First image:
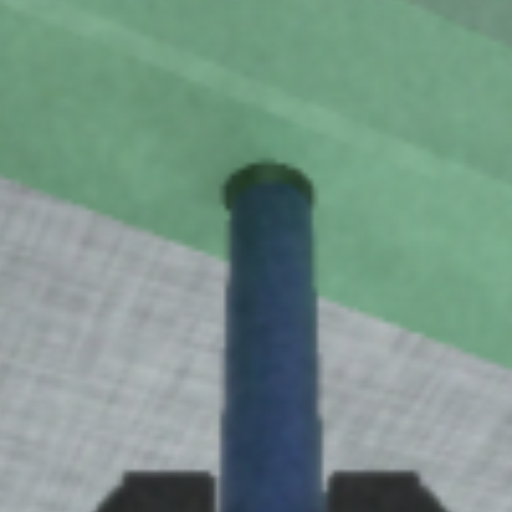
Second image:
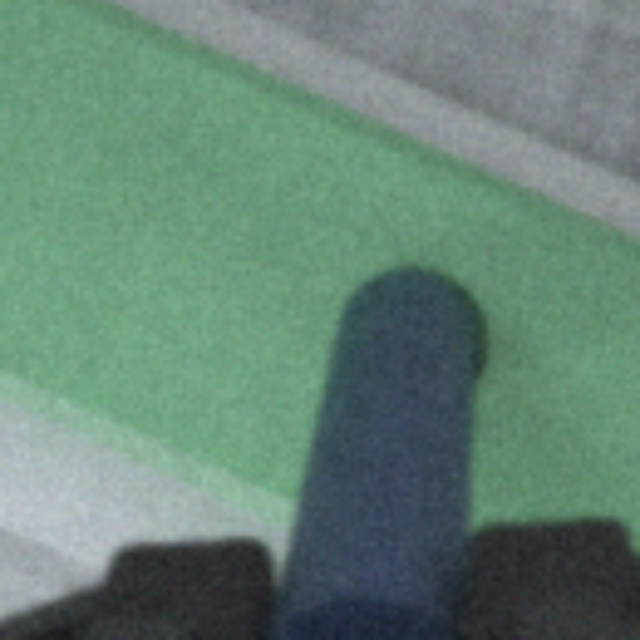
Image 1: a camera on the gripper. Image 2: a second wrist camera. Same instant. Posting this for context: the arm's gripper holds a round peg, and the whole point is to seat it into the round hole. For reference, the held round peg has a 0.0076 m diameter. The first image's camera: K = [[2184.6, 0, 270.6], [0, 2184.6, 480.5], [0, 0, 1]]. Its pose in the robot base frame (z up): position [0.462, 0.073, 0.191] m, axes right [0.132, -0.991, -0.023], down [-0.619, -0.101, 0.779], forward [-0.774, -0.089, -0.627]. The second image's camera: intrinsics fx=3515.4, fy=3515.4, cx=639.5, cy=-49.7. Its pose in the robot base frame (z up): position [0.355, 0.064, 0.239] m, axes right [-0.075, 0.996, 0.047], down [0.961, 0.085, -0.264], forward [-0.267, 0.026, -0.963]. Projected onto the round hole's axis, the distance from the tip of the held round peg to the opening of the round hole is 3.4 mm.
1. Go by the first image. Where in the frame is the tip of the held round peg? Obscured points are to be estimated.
[271, 221]
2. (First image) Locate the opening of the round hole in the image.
[268, 196]
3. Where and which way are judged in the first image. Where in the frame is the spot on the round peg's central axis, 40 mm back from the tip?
[271, 445]
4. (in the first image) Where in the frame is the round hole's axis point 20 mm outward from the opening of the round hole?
[263, 360]
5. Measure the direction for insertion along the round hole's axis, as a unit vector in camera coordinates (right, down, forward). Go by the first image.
[0.02, -0.78, 0.63]
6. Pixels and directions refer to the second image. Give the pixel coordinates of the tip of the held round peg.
[405, 337]
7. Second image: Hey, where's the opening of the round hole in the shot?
[411, 342]
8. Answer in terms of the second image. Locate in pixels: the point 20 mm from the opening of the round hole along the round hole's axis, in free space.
[405, 279]
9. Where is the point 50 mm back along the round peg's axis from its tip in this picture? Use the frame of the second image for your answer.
[375, 582]
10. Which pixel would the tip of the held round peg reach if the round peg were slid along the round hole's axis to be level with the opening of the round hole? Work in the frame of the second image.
[406, 347]
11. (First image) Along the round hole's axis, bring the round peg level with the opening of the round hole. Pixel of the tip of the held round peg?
[272, 194]
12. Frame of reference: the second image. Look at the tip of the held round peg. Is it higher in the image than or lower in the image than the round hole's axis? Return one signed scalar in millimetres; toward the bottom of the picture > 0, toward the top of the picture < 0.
0.3
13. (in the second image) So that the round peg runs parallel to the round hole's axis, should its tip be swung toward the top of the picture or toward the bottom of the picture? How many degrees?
Down, 20.2°
